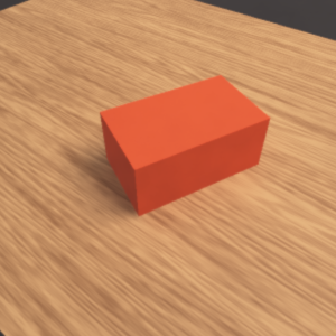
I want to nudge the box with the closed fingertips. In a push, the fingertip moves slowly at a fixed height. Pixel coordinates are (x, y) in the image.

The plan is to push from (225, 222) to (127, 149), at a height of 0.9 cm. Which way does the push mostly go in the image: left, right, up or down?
left

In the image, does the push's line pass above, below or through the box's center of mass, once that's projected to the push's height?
Below it

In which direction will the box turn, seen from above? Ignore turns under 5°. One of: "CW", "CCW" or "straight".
CW
